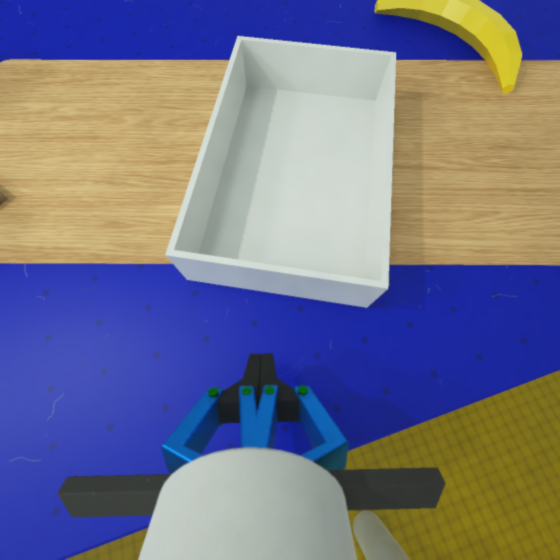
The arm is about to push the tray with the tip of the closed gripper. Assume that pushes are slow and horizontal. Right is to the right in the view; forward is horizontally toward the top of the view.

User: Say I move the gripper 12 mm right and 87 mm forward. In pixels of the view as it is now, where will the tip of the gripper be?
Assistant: (283, 226)

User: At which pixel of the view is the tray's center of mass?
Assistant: (296, 167)

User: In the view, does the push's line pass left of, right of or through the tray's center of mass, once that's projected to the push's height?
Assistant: Through it

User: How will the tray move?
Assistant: It slides along with almost no turn.

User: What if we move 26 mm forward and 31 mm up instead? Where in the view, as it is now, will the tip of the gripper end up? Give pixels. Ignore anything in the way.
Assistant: (259, 302)

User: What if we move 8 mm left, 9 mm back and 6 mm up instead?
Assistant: (245, 379)

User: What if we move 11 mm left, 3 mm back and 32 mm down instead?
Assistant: (248, 371)
